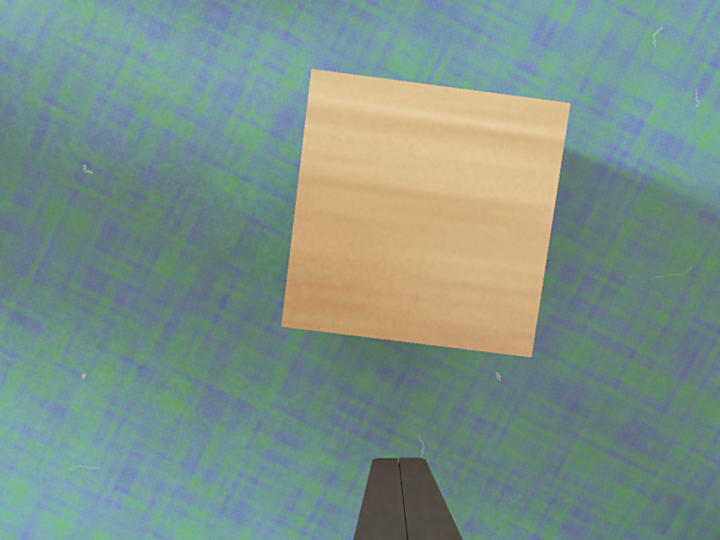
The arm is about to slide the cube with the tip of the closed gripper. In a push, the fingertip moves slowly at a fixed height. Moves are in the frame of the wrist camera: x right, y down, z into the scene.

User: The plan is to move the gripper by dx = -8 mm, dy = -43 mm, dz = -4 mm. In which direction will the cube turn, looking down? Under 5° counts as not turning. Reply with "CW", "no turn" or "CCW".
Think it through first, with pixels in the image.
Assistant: The push goes from [398, 463] to [365, 274].
In the image, it goes mostly up.
The center of mass is at [412, 214]. Projected to the push's height, it's at [420, 215].
The push's line passes left of the center of mass.
Pushing up, left of the center of mass, turns it clockwise.
Answer: CW

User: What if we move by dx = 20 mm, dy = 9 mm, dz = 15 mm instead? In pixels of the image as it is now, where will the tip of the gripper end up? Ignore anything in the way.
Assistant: [473, 484]

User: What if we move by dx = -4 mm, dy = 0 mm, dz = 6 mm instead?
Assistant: [379, 456]
